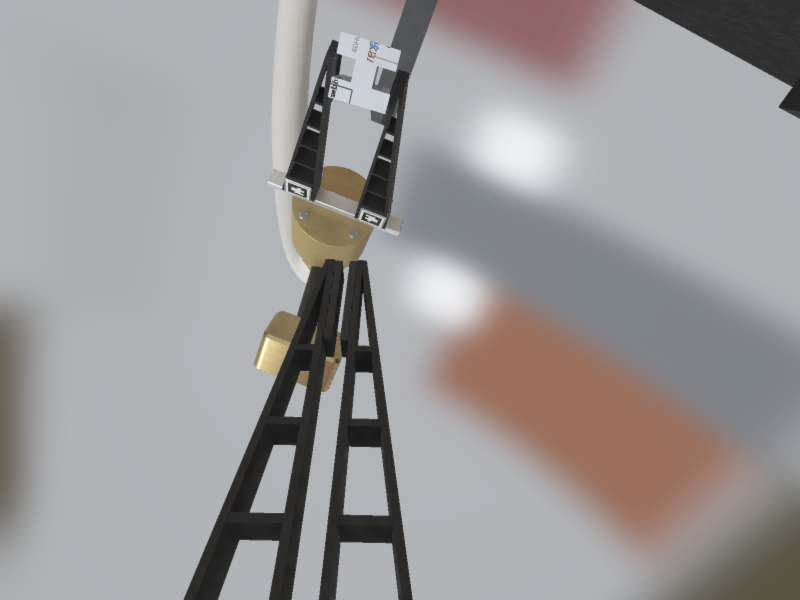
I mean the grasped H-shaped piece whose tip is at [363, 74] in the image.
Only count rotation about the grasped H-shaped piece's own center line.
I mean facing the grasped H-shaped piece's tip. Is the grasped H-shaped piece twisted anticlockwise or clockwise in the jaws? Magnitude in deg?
anticlockwise, 6°
